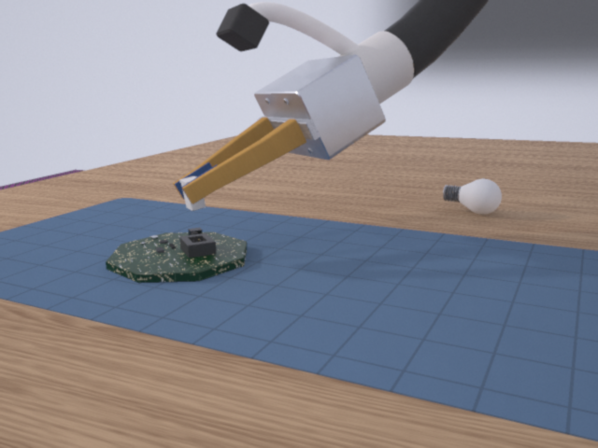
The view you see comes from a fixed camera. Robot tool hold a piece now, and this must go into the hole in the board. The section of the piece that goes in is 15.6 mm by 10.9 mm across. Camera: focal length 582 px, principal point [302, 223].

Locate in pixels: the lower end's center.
[196, 207]
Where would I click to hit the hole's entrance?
[197, 239]
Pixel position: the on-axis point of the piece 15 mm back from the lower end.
[192, 188]
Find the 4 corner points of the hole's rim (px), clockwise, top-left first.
[187, 237], [201, 235], [207, 240], [192, 242]
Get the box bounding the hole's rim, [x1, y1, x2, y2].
[187, 235, 207, 242]
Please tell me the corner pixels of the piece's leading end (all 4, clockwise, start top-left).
[186, 207], [200, 204], [206, 207], [192, 211]
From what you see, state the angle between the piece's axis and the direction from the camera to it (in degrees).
77
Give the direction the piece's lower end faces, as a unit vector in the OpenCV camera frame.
[0.16, 0.94, 0.29]
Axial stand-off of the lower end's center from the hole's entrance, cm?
2.52 cm
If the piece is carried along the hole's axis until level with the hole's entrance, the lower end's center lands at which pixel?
[198, 239]
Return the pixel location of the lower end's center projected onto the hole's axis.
[195, 206]
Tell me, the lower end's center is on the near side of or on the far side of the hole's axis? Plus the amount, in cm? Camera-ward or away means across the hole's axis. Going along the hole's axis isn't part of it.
Hard to tell from this view: probably between 0.90 cm to the near side and 0.30 cm to the far side. I'd look again from closer, or from another side.
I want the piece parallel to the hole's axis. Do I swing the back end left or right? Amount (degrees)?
9 deg right
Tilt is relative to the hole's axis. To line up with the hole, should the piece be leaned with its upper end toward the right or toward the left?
Its upper end should be leaned toward the right.
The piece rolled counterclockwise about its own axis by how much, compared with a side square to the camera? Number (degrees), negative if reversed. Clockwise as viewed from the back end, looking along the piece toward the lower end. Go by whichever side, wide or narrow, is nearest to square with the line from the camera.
15
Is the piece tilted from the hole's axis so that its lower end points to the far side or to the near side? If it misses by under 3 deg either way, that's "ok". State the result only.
ok
